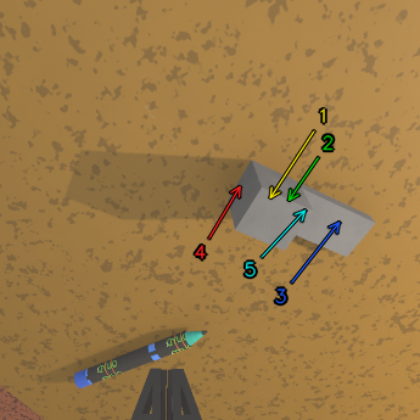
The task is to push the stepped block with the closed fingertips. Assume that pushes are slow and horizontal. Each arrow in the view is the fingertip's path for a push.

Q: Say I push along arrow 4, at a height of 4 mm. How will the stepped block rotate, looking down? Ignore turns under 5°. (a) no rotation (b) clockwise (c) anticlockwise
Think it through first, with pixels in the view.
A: The push goes from (209, 238) to (240, 186).
In the view, it goes mostly up.
The center of mass is at (285, 209). Projected to the push's height, it's at (281, 201).
The push's line passes left of the center of mass.
Pushing up, left of the center of mass, turns it clockwise.
Answer: b
